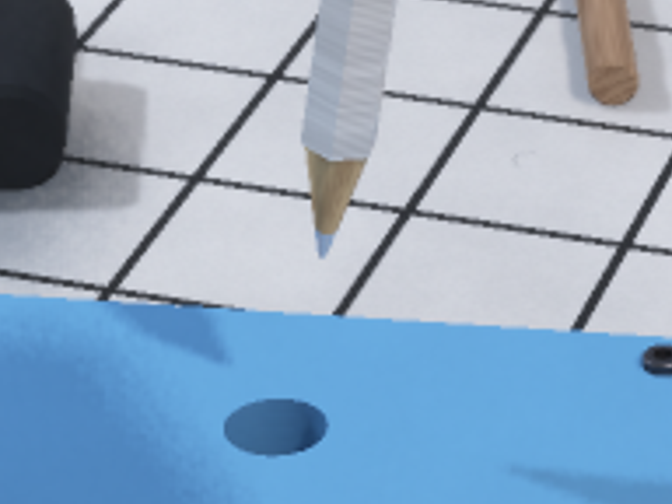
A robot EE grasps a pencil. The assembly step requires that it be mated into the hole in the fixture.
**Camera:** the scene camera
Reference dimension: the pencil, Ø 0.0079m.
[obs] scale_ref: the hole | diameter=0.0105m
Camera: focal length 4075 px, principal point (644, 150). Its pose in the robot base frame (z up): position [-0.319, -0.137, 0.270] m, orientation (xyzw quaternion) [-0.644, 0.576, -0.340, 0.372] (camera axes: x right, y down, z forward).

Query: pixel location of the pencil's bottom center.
(322, 256)

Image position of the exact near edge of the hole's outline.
(276, 455)

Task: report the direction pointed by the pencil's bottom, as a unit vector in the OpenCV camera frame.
[-0.16, 0.85, 0.50]

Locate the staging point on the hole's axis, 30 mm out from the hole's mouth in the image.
(265, 167)

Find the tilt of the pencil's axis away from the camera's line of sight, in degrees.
57.7

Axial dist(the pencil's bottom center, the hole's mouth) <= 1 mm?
No

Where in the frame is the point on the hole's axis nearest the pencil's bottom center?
(268, 261)

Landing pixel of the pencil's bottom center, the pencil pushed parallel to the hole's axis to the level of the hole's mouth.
(327, 421)

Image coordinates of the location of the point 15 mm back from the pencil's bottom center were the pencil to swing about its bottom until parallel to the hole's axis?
(317, 123)

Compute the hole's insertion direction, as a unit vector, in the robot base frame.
[0.00, 0.00, -1.00]

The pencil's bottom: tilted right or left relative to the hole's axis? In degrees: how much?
8.5° left

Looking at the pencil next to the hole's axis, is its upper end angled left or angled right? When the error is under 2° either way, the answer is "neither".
Right

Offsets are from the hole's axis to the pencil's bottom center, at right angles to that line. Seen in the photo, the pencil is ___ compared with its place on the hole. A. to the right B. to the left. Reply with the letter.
A

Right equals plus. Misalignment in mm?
5 mm

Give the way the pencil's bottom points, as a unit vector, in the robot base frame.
[0.00, 0.15, -0.99]

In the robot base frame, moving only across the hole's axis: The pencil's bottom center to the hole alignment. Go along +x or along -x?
-x

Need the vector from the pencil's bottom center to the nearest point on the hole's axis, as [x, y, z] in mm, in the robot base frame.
[-1.7, 5.0, 0.0]

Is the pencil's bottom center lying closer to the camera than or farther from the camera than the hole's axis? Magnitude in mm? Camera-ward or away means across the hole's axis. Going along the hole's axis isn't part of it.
1 mm farther
